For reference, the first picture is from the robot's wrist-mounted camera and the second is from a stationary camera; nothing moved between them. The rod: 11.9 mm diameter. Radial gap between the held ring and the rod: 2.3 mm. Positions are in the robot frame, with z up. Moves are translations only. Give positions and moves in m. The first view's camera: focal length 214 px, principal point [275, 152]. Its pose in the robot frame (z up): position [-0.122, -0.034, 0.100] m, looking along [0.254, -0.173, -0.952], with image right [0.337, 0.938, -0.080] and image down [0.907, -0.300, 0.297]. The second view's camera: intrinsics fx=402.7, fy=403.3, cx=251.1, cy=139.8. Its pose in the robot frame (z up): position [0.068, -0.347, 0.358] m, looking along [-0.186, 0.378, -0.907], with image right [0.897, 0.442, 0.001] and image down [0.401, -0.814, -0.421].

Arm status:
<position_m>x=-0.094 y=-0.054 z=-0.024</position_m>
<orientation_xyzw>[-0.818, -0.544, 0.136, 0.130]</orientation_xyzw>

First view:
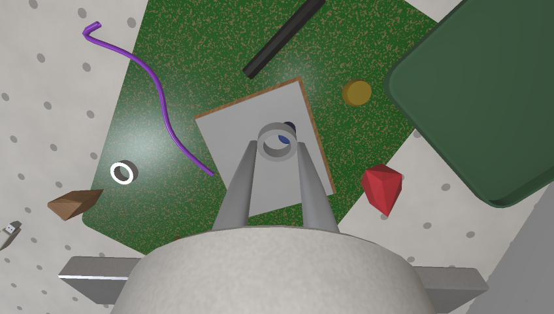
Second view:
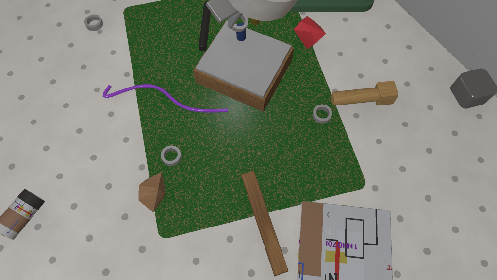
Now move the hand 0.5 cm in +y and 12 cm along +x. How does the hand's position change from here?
x=0.120 y=0.005 z=0.000
